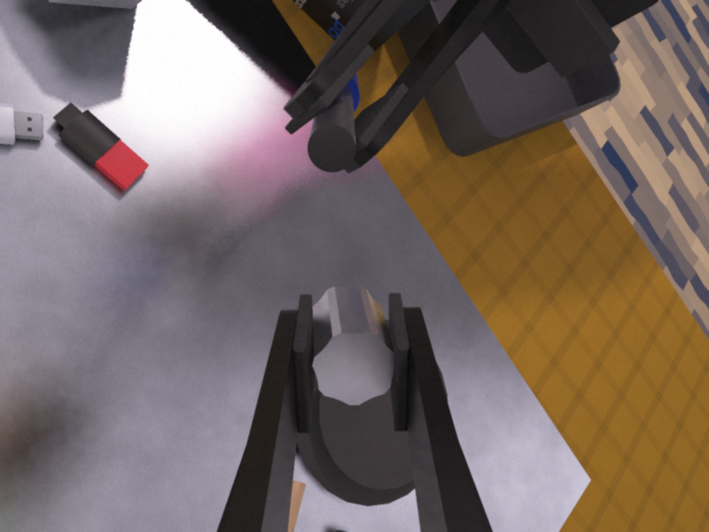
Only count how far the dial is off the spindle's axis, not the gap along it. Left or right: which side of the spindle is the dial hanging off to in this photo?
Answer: right
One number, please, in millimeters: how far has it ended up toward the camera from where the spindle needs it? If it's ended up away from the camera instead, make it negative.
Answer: -33 mm
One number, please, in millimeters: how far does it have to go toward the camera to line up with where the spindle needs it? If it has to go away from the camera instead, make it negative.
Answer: +33 mm
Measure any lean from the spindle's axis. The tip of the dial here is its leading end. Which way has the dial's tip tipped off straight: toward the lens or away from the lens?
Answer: Away from the lens, by 4°.
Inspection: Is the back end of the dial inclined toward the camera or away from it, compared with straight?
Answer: The back end is inclined 4° toward the camera.
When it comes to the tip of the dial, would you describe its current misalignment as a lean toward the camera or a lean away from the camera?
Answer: Away
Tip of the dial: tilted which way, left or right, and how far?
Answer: 4° to the left
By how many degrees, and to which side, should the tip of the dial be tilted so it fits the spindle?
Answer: 4° to the right
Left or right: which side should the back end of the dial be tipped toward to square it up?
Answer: Left
